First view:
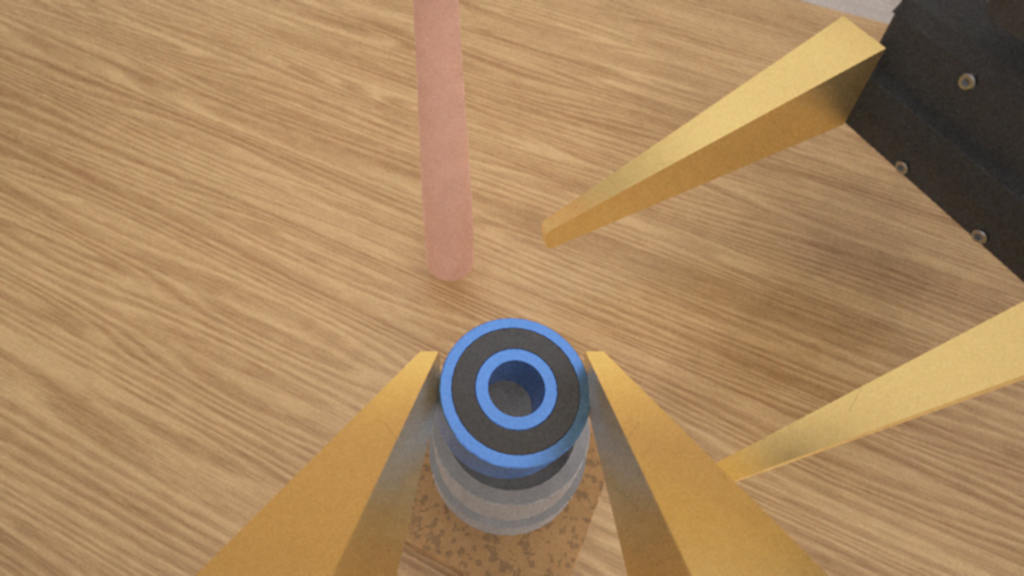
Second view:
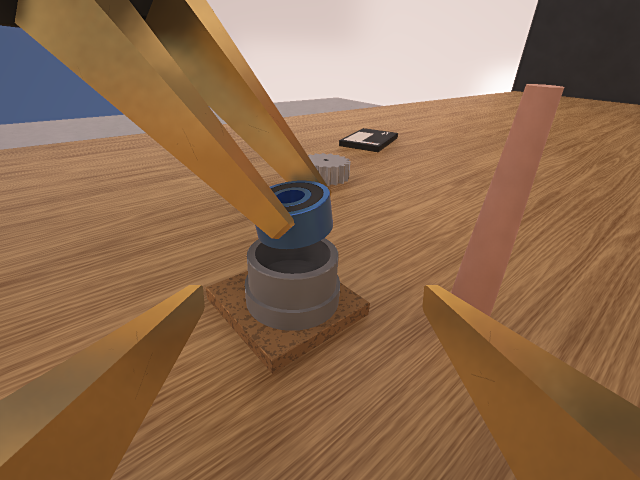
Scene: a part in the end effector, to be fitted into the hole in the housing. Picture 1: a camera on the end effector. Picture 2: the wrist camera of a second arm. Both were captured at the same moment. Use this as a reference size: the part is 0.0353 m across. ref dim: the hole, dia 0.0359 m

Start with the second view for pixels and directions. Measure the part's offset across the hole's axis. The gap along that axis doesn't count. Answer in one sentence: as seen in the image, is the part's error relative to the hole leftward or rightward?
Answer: Its error is rightward.

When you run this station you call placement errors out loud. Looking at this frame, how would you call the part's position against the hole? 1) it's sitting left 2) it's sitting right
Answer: 2

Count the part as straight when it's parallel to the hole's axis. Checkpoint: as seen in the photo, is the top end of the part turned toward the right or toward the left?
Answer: left

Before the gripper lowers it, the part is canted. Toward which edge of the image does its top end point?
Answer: Left

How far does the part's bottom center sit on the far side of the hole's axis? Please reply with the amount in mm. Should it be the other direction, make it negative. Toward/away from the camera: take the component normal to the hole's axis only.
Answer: 2.0

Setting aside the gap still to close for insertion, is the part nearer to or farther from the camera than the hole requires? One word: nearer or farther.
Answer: farther

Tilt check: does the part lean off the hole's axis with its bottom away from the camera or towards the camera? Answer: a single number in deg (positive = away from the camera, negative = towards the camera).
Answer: 2

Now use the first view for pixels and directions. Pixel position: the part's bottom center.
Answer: (506, 406)

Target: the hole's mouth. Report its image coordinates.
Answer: (511, 422)

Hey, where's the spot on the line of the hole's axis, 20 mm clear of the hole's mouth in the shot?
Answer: (516, 393)

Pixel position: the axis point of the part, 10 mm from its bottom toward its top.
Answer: (512, 395)

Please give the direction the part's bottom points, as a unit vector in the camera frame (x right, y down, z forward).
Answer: [-0.16, 0.46, 0.87]

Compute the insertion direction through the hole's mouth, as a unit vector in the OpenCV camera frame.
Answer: [-0.06, 0.57, 0.82]

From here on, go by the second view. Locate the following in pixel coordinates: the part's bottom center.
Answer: (295, 227)

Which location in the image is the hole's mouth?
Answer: (293, 251)

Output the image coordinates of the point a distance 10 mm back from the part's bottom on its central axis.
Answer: (291, 208)

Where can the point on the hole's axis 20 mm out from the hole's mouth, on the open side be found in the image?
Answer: (293, 213)

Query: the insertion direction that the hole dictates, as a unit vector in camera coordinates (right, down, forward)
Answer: [-0.04, 0.86, 0.50]

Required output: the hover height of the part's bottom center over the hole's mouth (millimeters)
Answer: 11.9

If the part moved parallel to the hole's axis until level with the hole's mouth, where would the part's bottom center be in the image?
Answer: (295, 249)

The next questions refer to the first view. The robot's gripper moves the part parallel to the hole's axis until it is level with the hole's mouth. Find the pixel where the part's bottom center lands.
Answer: (503, 422)
